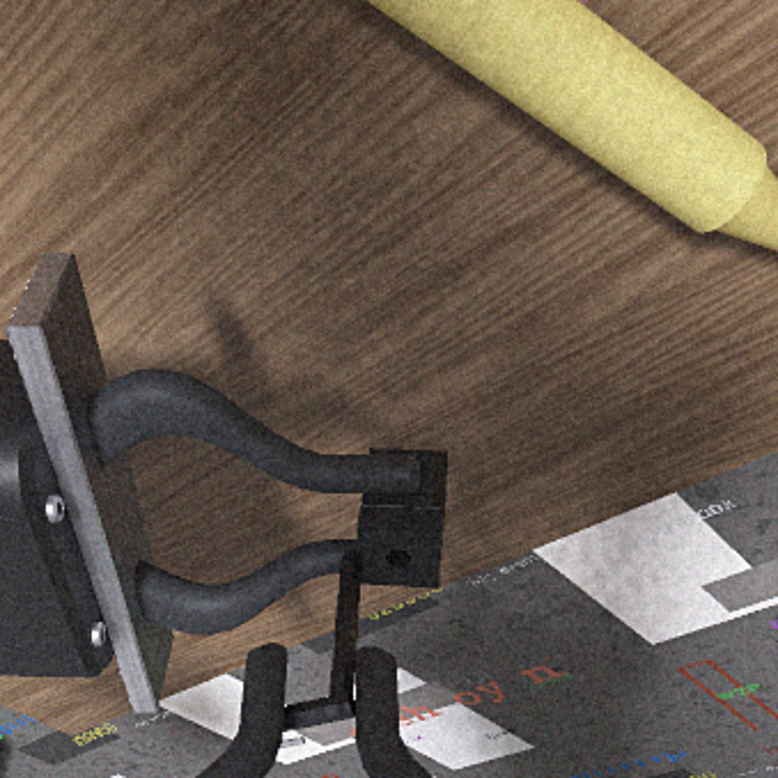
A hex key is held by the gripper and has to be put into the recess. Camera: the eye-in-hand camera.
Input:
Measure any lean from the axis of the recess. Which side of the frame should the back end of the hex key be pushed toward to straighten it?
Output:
Left
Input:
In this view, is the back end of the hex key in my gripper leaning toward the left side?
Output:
No
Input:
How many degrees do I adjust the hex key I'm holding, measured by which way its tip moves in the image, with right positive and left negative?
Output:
3.3°
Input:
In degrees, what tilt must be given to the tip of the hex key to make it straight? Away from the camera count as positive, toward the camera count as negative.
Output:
-6.1°
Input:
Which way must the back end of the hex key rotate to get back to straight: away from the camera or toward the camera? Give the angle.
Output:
Away from the camera, 6.1°
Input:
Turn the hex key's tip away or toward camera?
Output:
toward
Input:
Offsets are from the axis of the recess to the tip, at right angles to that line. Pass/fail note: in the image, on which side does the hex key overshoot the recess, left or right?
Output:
Left
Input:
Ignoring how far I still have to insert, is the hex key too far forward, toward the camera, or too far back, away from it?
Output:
It's too far forward.
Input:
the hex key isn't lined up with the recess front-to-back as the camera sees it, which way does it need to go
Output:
back, away from the camera
